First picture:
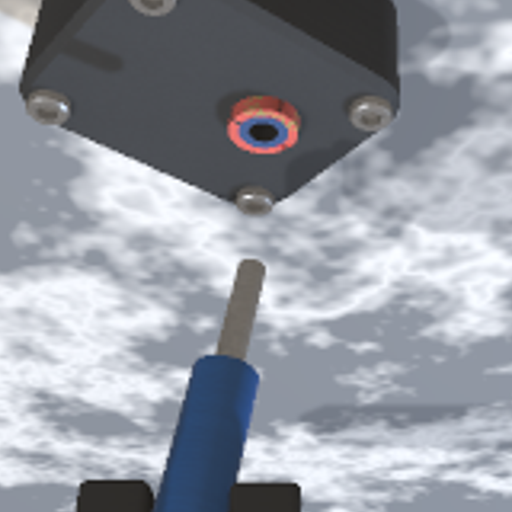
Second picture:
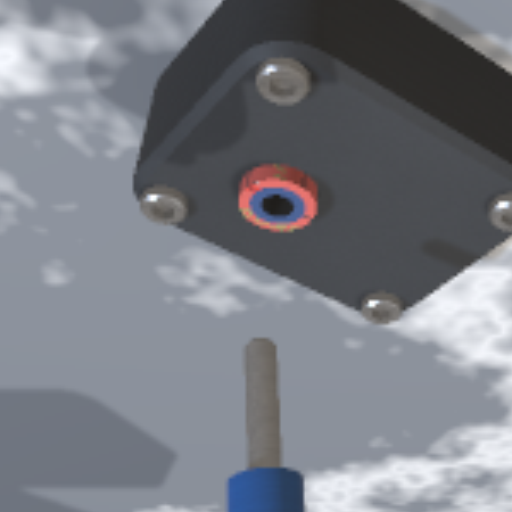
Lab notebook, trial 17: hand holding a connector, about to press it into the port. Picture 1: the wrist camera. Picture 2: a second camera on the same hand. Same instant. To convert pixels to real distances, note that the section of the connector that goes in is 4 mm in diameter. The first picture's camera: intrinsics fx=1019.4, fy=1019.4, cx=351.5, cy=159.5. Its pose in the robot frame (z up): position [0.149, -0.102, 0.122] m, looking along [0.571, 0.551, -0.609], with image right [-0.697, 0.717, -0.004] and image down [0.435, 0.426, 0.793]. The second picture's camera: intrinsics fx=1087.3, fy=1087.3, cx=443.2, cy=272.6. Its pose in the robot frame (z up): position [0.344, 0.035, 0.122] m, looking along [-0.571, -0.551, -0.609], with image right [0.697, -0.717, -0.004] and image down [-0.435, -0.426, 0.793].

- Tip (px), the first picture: [253, 264]
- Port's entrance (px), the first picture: [263, 132]
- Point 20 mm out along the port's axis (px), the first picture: [255, 241]
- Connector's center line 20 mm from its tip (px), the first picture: [222, 387]
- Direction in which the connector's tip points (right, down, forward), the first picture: [0.13, -0.71, 0.70]
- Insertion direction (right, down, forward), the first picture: [0.00, -0.79, 0.61]
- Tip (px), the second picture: [260, 343]
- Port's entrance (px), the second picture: [277, 205]
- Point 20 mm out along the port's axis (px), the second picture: [262, 324]
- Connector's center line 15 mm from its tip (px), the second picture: [264, 456]
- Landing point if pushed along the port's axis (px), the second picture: [278, 202]
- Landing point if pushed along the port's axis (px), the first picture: [262, 135]
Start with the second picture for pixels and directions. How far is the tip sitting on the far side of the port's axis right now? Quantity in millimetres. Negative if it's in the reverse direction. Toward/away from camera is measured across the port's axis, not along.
-0.8
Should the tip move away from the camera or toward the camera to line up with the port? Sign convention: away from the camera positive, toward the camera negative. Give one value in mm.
0.8
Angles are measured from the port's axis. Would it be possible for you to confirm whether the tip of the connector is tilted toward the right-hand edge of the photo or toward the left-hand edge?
It is tilted toward the left-hand edge.
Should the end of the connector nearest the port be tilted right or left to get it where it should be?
right
